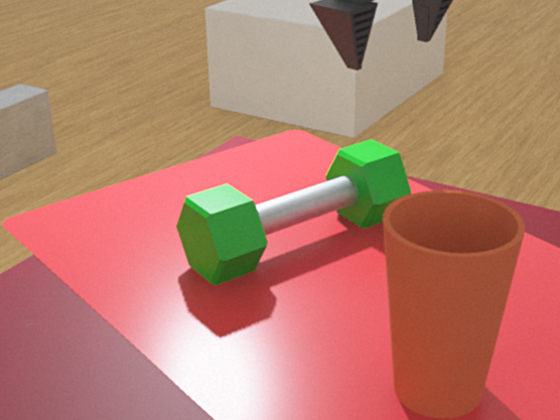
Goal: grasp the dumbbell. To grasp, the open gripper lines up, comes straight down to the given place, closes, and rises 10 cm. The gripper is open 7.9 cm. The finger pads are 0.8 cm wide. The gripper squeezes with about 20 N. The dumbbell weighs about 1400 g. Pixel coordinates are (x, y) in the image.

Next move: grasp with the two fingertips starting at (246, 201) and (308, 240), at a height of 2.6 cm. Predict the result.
It swings in the fingers, since they grip too far from its center of mass.
